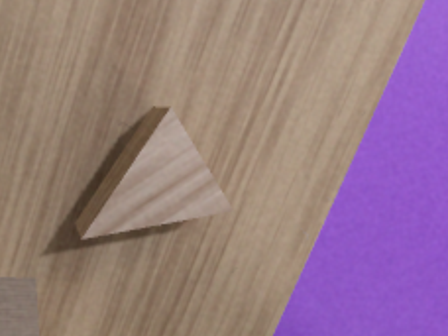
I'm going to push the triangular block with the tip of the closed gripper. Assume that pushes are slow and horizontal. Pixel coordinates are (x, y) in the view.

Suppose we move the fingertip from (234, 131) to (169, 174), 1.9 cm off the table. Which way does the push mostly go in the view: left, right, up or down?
left

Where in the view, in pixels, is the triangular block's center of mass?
(152, 181)

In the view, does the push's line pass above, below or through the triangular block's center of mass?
Through it

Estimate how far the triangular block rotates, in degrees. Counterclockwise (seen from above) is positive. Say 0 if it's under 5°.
0
